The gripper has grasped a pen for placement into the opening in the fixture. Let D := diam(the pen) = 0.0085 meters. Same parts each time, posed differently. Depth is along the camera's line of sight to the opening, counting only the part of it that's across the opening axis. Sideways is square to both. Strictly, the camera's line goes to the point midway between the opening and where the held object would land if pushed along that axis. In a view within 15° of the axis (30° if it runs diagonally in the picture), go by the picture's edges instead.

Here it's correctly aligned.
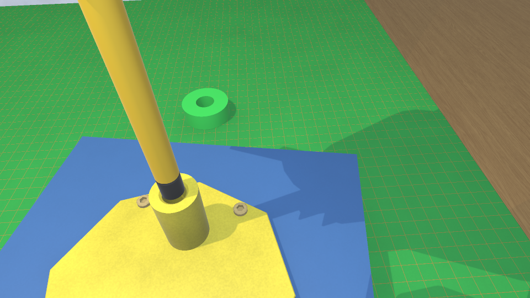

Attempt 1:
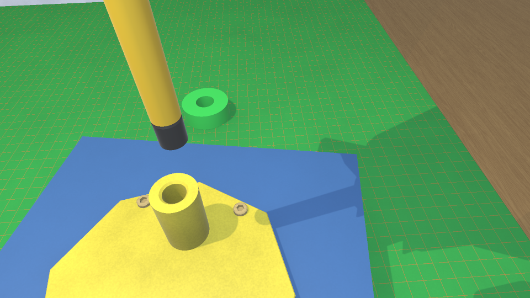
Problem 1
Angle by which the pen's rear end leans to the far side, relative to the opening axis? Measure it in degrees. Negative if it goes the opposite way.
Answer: -1
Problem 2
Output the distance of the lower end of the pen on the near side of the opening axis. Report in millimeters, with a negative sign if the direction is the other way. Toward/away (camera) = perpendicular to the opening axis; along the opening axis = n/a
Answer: 5.0
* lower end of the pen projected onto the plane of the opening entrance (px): [191, 196]
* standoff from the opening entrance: 28.3 mm

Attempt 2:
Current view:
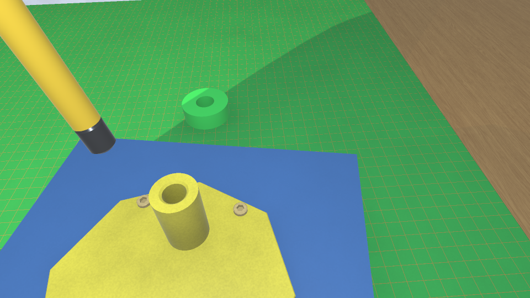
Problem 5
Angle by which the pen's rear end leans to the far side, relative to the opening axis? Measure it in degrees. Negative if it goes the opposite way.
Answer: 8
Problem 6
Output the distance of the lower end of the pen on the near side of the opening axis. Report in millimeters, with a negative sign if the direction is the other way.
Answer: -11.6
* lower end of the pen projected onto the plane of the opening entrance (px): [126, 187]
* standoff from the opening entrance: 21.9 mm

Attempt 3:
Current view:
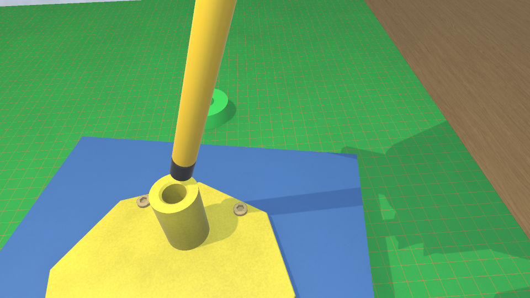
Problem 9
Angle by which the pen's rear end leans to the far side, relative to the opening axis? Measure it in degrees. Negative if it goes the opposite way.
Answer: -12
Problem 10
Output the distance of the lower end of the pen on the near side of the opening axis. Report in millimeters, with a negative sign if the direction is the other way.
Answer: -5.2
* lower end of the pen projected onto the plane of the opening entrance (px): [182, 177]
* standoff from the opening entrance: 2.7 mm

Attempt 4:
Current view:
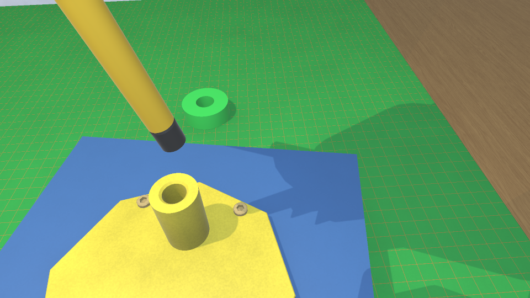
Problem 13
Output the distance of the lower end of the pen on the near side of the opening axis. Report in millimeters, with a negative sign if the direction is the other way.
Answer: -2.1
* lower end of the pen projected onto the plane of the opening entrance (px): [187, 182]
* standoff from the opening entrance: 20.8 mm

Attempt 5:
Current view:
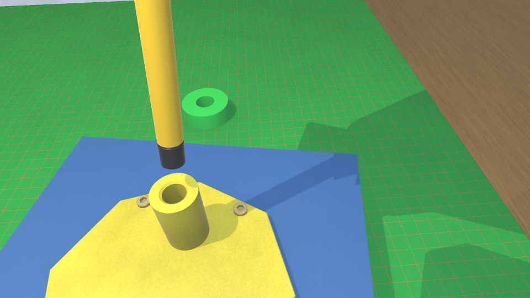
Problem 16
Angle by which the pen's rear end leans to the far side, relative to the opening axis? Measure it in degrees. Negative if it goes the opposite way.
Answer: 5
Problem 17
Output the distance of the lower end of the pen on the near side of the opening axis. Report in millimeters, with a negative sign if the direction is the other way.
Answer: -2.8
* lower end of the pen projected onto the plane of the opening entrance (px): [180, 183]
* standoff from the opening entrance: 11.6 mm

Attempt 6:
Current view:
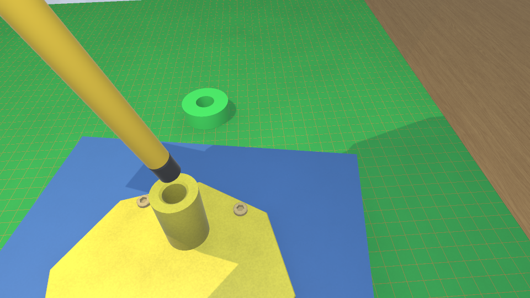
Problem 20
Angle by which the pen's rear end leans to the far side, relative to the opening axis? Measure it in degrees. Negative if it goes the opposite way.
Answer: -2
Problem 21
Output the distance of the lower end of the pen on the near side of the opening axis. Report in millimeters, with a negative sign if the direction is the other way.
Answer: -4.7
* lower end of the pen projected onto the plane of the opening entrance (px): [174, 181]
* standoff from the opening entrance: 4.6 mm
